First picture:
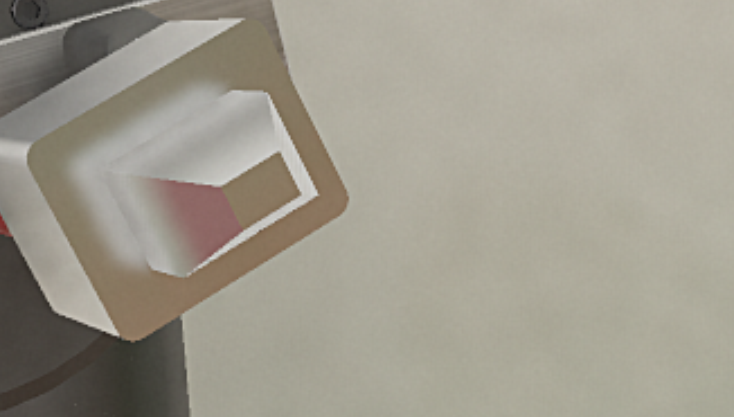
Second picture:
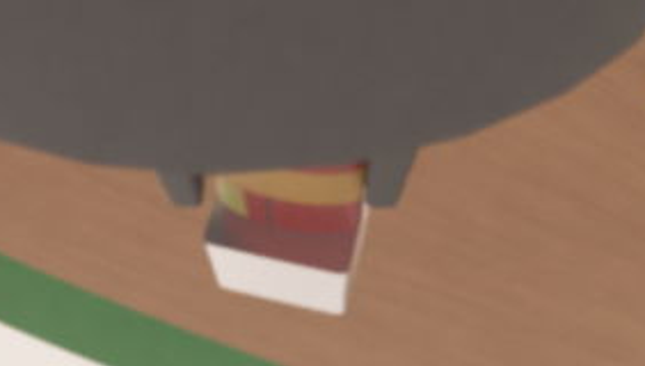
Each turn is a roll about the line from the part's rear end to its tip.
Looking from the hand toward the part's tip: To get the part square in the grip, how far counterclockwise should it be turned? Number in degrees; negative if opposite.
13.6

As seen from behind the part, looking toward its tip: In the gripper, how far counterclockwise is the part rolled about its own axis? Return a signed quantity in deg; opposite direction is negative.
-13.6
